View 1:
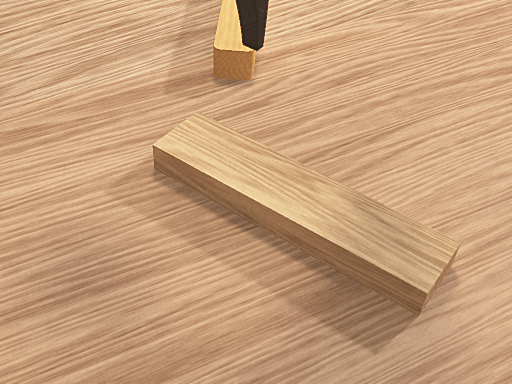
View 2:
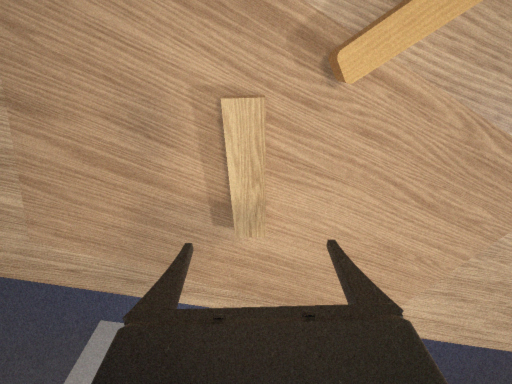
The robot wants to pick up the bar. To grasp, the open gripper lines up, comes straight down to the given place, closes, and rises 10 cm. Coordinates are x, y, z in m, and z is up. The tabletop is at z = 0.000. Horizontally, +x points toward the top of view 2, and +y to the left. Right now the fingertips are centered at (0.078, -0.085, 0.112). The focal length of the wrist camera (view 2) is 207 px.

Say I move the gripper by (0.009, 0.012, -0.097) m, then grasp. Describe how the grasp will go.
It's held firmly, and lifts cleanly.
